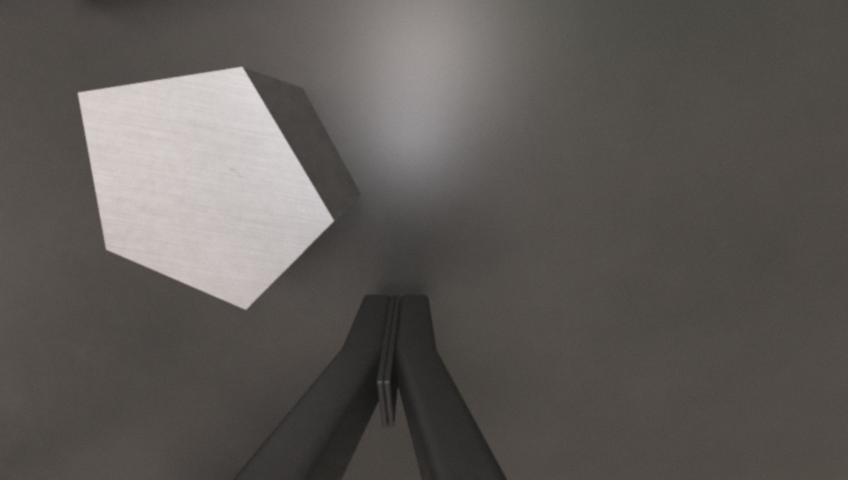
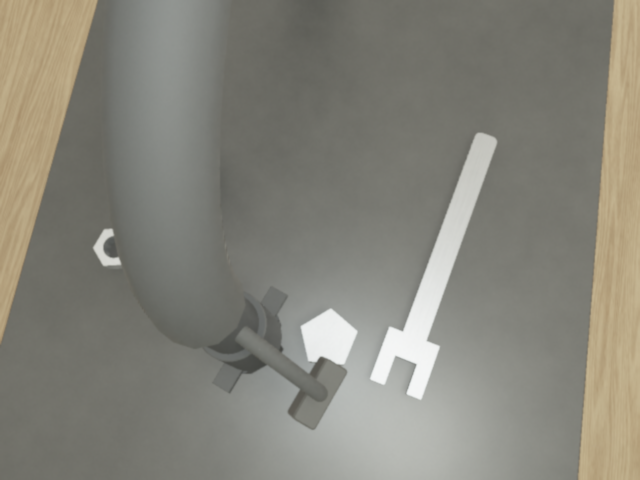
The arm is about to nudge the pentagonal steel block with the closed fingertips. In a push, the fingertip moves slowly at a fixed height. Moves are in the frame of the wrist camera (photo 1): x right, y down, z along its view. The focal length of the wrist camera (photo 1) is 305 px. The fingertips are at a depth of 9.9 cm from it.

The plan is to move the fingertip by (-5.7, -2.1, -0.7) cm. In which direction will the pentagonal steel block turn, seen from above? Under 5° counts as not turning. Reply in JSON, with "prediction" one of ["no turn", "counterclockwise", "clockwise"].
{"prediction": "clockwise"}

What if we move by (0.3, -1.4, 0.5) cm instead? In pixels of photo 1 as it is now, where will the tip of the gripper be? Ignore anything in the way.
(408, 271)

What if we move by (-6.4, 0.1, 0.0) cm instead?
(199, 320)

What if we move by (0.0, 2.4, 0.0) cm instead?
(397, 388)

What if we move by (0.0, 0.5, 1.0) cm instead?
(399, 321)
